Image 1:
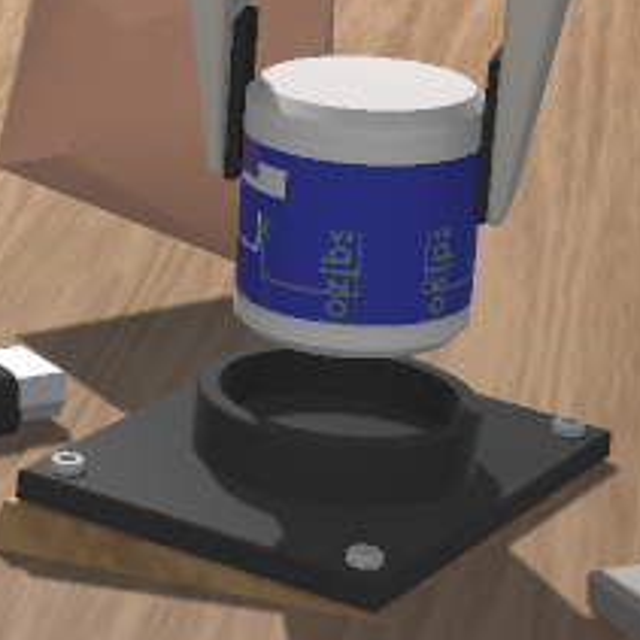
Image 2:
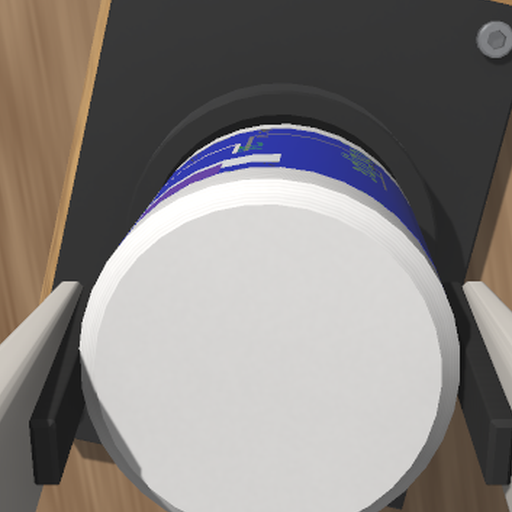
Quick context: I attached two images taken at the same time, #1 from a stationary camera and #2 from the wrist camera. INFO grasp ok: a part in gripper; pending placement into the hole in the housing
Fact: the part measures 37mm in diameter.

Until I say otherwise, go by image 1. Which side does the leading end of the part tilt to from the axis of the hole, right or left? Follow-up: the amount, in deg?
3° right
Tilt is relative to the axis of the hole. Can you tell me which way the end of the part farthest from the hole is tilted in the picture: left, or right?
Left
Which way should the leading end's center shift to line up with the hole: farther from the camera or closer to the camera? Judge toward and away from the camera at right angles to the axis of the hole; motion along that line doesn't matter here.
closer
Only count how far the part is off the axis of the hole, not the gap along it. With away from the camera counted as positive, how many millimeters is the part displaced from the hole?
1 mm
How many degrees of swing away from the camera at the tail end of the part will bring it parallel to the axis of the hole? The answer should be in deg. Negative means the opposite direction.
-1
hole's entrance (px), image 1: (339, 391)
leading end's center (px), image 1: (350, 323)
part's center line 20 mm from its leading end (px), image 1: (359, 201)
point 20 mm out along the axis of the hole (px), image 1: (354, 271)
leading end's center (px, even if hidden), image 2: (282, 258)
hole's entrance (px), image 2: (281, 246)
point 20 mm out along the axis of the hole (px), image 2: (282, 289)
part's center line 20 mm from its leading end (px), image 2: (275, 307)
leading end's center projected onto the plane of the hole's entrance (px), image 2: (281, 237)
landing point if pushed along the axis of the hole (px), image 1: (342, 388)
